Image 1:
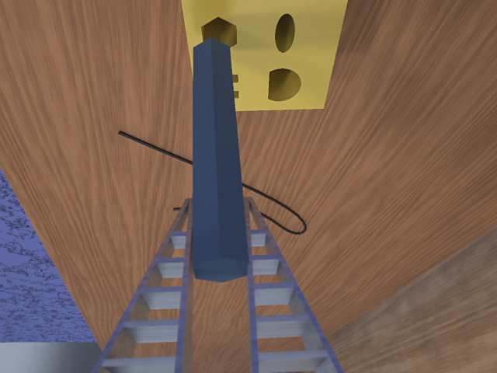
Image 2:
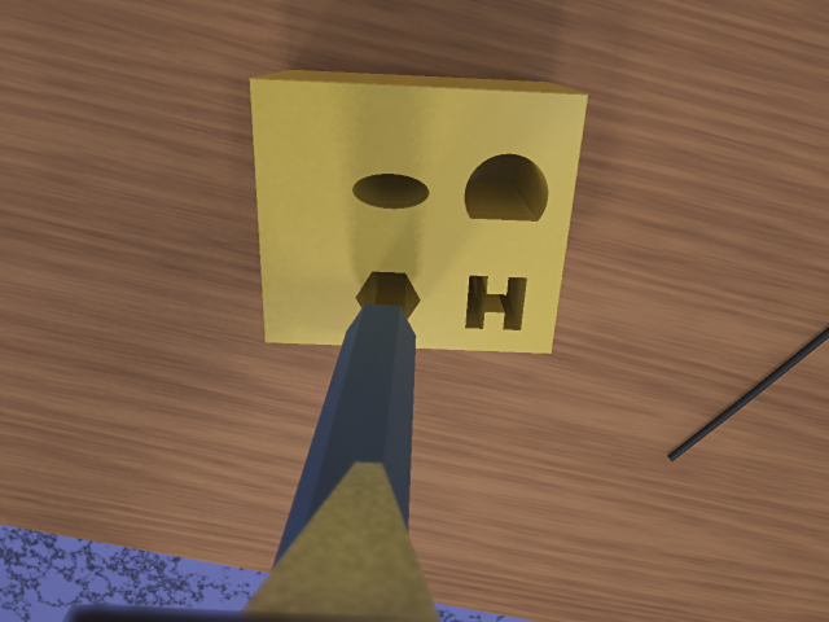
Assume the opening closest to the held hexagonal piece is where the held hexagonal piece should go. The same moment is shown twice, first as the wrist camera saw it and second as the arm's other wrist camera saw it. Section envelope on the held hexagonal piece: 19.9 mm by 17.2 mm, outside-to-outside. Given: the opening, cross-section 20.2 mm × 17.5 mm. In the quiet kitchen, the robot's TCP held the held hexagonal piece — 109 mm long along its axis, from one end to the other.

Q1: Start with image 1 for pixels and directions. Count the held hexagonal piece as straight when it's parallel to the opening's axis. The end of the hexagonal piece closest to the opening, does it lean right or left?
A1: It leans left.
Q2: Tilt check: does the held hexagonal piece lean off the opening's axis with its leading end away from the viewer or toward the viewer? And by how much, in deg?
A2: Away, 1 degree
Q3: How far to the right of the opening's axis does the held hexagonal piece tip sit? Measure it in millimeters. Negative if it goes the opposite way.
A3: -3.5
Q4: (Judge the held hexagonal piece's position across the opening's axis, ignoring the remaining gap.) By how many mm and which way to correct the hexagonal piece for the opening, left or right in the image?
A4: 3.5 mm right
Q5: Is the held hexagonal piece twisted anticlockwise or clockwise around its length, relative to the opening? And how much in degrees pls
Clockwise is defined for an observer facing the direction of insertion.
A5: Clockwise, 1 degree
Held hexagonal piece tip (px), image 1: [212, 56]
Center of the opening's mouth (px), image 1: [219, 35]
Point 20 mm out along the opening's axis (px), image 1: [219, 60]
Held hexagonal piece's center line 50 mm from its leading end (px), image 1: [215, 132]
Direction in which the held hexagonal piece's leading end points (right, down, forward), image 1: [-0.09, -0.82, 0.57]
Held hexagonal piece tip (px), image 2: [381, 333]
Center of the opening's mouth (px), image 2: [388, 299]
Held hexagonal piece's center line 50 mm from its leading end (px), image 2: [365, 425]
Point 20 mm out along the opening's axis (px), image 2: [384, 325]
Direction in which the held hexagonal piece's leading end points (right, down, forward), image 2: [0.01, -0.36, 0.93]
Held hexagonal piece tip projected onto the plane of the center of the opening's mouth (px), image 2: [384, 309]
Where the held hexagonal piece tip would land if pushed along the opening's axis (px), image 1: [212, 33]
